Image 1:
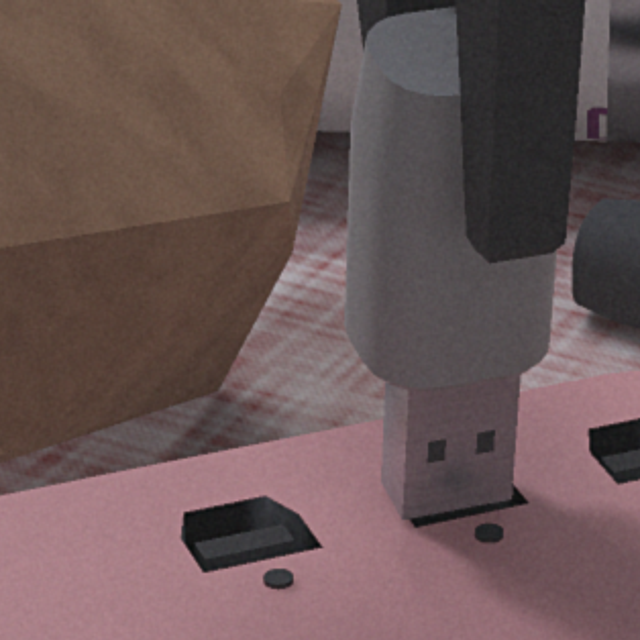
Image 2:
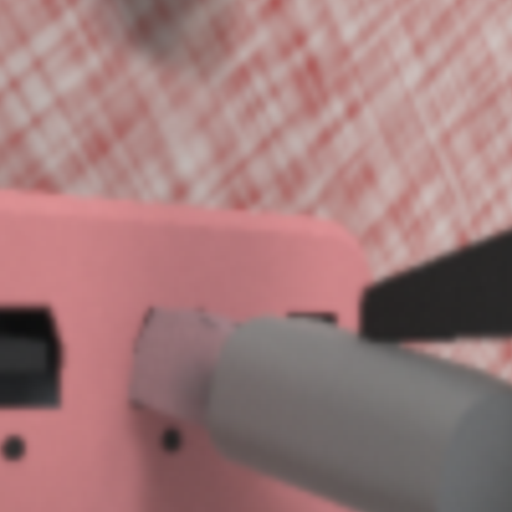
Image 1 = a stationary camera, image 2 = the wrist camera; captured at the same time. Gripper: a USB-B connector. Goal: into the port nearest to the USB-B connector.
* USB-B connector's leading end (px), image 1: [438, 480]
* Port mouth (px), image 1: [451, 488]
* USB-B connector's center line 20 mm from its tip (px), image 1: [452, 241]
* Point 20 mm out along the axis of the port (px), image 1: [452, 230]
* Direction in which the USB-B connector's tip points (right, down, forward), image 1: [-0.08, 0.76, 0.64]
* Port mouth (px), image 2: [174, 357]
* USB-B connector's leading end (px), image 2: [172, 354]
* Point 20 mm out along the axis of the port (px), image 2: [353, 383]
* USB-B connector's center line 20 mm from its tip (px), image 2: [346, 414]
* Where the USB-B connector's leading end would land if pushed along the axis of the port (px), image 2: [167, 353]
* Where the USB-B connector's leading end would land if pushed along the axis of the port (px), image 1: [438, 488]
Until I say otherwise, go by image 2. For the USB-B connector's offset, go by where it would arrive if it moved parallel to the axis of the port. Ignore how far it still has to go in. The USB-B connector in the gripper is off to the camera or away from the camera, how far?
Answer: To the camera, 1 mm.
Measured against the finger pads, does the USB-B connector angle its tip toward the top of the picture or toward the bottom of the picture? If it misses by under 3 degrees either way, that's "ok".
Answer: Up
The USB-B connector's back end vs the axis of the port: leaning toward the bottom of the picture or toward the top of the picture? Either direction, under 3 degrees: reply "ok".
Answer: Down
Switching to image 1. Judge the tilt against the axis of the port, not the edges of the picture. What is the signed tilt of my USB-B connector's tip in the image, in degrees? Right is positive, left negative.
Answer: -2.4°
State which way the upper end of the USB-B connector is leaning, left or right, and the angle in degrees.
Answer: Right, 2.4 degrees
